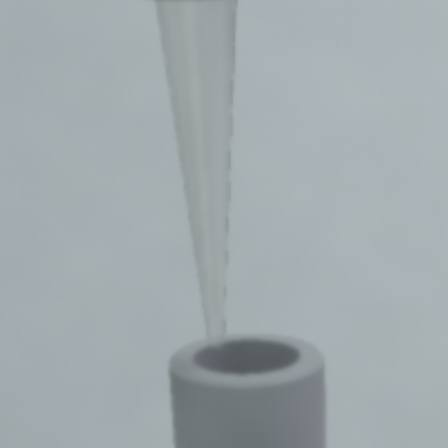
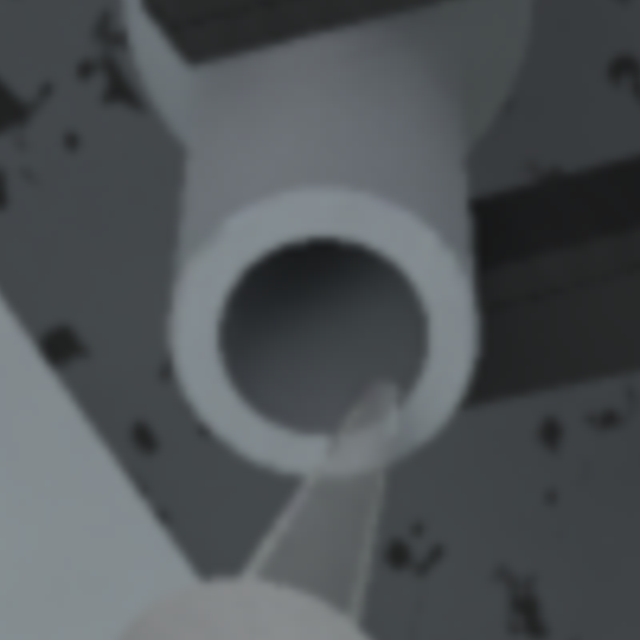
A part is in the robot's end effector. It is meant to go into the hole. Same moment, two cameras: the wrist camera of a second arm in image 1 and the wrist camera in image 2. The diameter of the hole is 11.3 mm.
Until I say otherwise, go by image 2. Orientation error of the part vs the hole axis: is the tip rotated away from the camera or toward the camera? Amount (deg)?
Toward, 4°

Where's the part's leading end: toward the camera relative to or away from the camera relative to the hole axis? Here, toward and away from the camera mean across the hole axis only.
Away

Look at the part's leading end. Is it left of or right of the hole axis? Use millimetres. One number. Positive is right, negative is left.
3.2

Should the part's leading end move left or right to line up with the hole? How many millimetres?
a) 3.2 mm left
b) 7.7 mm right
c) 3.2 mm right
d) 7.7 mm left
a

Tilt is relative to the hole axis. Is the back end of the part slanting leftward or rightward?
It slants leftward.

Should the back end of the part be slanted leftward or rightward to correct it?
It should be slanted rightward.

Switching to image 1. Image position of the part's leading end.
(216, 347)

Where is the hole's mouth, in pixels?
(246, 356)

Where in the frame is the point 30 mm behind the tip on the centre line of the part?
(198, 35)

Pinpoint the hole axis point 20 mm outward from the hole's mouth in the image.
(238, 161)

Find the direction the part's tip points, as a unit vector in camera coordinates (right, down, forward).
[0.03, 0.96, 0.27]

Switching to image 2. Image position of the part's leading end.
(384, 392)

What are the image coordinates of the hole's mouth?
(323, 338)

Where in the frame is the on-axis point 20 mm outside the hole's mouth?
(321, 486)

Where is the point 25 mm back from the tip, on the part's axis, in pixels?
(293, 614)

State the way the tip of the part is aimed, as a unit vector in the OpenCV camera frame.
[0.17, -0.52, 0.84]

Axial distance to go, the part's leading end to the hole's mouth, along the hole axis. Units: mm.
2.0 mm

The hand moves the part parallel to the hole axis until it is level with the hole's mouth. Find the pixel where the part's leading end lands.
(383, 379)

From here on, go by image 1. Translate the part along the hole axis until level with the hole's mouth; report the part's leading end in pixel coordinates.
(217, 365)

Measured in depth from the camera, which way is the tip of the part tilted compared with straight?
Toward the camera

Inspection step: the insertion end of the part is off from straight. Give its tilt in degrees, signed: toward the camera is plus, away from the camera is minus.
11°

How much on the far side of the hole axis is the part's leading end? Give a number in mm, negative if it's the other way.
-2.4

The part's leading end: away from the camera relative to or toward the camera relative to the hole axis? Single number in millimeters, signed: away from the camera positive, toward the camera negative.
-2.4
